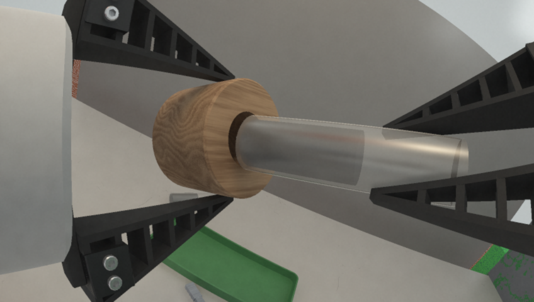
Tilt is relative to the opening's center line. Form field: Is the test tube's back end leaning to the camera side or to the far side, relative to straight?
The back end leans 6° to the far side.

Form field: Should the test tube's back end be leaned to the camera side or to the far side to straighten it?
The back end should be leaned 6° to the camera side.

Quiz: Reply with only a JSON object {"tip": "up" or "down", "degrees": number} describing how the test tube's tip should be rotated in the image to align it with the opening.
{"tip": "down", "degrees": 6}

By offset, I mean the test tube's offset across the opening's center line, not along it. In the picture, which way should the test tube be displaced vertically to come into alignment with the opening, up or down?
Up

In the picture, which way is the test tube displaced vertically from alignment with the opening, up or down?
Down

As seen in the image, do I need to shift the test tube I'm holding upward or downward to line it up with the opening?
upward

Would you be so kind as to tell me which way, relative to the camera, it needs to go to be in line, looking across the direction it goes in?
Away from the camera
